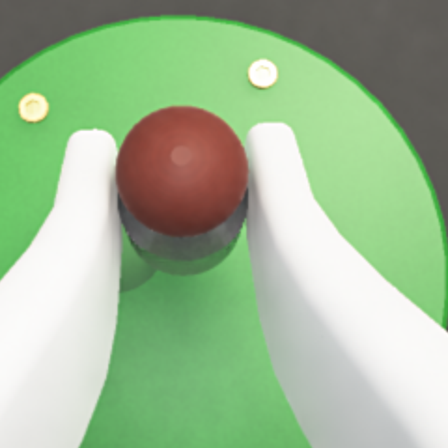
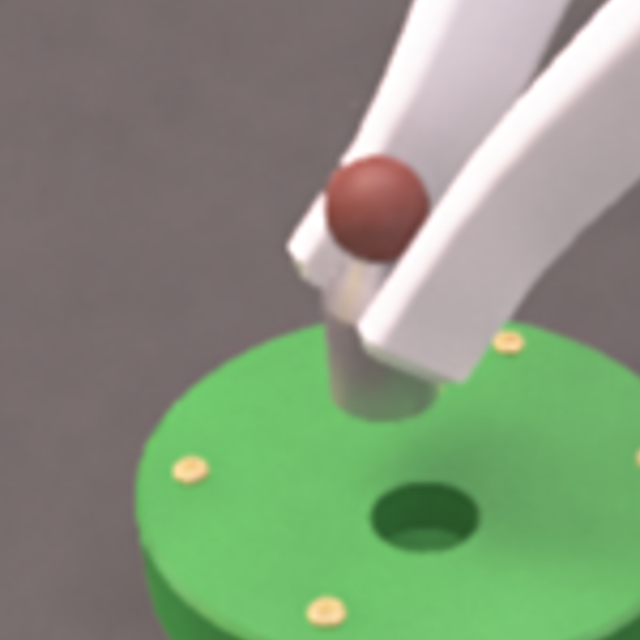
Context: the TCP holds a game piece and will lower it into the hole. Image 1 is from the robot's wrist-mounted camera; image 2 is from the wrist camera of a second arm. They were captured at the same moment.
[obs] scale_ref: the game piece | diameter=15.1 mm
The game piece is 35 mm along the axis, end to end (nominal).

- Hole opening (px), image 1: (113,241)
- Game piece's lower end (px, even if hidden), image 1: (183,219)
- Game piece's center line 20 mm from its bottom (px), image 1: (182,187)
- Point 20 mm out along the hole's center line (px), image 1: (101,219)
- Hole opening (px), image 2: (425,516)
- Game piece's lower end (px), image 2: (385,390)
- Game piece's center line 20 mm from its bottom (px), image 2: (379,265)
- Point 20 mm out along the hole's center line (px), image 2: (424,399)
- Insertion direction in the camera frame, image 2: [-0.06, 0.74, 0.67]
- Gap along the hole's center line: 1.49 cm
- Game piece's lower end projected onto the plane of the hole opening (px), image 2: (387,476)
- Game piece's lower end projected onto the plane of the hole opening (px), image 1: (183,235)
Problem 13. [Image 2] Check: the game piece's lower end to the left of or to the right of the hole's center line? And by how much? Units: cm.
0.51 cm left
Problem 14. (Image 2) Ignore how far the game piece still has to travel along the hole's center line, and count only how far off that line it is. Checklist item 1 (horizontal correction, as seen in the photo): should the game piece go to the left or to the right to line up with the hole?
Right
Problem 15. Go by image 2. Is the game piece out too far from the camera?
Yes
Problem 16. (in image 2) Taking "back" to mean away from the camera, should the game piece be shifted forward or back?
forward
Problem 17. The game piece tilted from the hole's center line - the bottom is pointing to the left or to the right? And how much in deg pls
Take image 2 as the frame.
0.7° right
